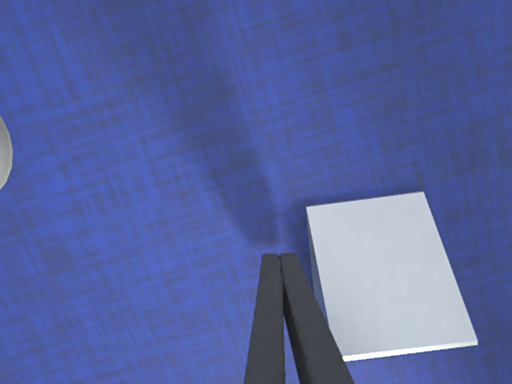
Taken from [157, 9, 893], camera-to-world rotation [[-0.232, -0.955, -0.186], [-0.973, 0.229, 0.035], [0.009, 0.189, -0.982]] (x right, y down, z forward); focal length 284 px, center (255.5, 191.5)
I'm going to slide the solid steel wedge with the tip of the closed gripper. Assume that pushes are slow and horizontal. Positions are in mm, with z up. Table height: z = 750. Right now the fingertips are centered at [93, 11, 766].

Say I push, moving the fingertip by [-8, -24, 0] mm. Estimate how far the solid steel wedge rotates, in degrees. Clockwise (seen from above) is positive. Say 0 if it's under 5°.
0

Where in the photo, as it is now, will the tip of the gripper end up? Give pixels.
[330, 276]

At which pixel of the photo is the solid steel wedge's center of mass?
[377, 277]

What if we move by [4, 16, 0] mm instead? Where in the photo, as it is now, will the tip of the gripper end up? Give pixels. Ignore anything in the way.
[245, 270]
